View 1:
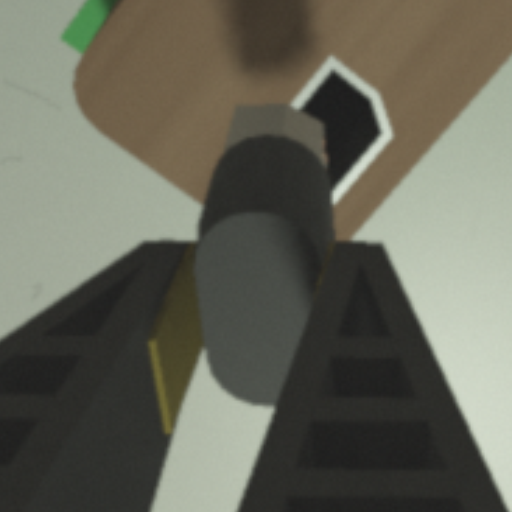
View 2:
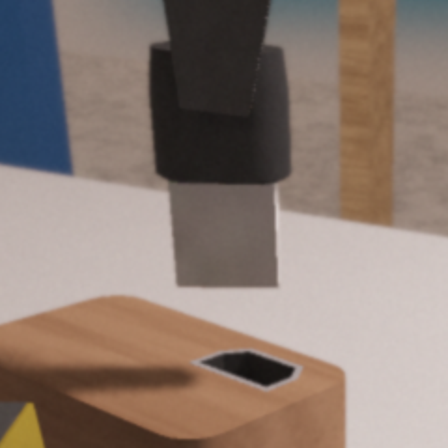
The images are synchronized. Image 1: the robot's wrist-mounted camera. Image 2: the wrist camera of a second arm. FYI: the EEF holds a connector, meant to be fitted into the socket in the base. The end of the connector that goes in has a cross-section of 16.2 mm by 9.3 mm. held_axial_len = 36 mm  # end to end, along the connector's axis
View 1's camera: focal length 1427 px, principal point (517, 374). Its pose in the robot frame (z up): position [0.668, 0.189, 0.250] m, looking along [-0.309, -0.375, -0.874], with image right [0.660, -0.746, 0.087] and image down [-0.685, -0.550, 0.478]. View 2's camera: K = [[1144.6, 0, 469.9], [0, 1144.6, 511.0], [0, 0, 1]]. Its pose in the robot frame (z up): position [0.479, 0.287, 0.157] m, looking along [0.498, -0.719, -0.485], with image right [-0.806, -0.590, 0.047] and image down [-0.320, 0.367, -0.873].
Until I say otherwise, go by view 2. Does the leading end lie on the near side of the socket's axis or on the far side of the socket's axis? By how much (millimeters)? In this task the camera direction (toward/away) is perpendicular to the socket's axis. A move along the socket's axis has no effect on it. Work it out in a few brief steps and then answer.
View 2: leading end at (230, 279), socket at (252, 367)
View 1: leading end at (285, 172), socket at (322, 144)
Let g be the gap along the axis, d the offset away from view 2's camera, and s the offset to the right in view 2
s ≈ -2.9 mm
In view 2 it looks 14.3 mm out along the axis: 0.93 g + 0.37 d = 14.3
In view 1 it looks -3.8 mm across the axis (right is positive): 0.97 d + 0.25 s = -3.8
Solving: g = 16.6 mm, d = -3.2 mm
Answer: Near side, 3.2 mm
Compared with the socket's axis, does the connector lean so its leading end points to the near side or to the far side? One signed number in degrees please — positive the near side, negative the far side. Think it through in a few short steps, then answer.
Leading end at (230, 279)
20 mm back along its center line: (223, 154)
If it were straight, that would be at (223, 154)
The difference has a component of 0.0 px to the near side
At about 1.4 px/mm, that's 0.0 / 1.4 = 0.0 mm
Its tail end leans asin(0.0 / 20) = 0° that way
Answer: 0
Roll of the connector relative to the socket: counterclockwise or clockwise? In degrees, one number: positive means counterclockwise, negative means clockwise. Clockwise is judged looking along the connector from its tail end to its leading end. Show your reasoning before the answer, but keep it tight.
Across its leading end, its midline runs from (179, 279) to (280, 280)
Matched to the socket, that would run from (196, 269) to (265, 290)
So it's rolled about 42° counterclockwise
Answer: 42
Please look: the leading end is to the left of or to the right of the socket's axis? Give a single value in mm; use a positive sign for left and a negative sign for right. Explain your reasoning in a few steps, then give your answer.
Leading end at (230, 279), socket at (252, 367)
Gap along the axis ≈ 16.7 mm
Pushed straight in, it lands at (235, 374)
Its miss has a component of 17.2 px left
Scale that way ≈ 5.9 px/mm
Offset = 17.2 / 5.9 = 2.9 mm
Answer: 2.9
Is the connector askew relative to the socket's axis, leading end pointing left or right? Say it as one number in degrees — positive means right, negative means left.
0
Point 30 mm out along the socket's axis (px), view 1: (312, 240)
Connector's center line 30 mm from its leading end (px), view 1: (267, 286)
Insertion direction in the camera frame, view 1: [-0.09, -0.48, 0.87]
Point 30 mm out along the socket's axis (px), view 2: (243, 193)
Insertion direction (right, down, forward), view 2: [-0.05, 0.87, 0.48]
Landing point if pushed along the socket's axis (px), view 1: (292, 124)
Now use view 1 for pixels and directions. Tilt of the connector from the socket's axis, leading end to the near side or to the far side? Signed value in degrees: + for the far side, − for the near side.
0
